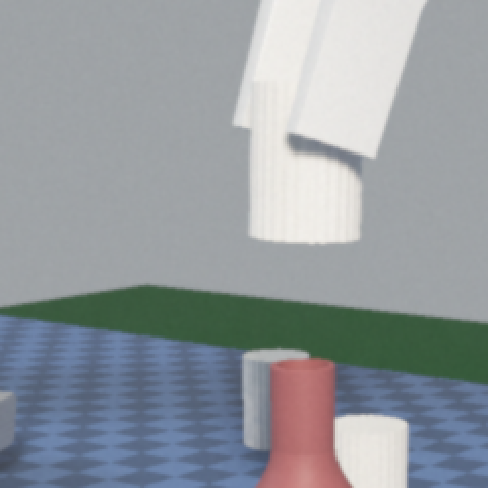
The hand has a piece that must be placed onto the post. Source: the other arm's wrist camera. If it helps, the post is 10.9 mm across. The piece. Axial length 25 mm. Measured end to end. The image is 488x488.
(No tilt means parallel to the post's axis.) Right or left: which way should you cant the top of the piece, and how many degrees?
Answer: Left, 2 degrees
